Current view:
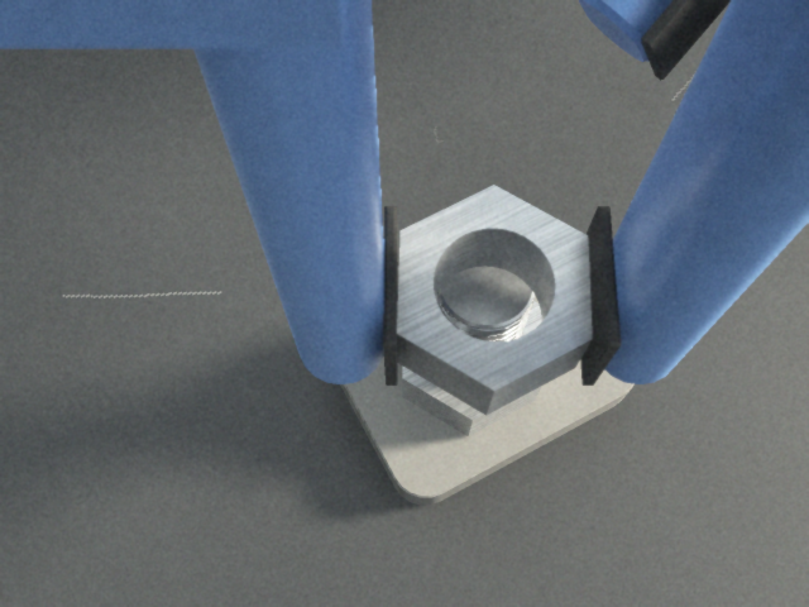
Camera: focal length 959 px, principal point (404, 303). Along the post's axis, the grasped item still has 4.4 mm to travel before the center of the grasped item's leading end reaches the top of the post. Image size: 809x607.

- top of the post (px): (486, 280)
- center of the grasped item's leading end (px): (486, 317)
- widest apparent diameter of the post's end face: 94 px
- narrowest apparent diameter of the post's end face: 86 px
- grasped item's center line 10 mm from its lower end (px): (492, 293)
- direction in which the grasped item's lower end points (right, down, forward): [0.00, 0.35, 0.94]
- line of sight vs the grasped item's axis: 20°
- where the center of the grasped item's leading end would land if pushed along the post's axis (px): (483, 327)
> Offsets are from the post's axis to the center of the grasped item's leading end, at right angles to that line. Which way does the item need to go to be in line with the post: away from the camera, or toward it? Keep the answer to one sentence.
It needs to go away from the camera.
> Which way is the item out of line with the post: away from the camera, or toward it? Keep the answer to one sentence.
It is out of line toward the camera.
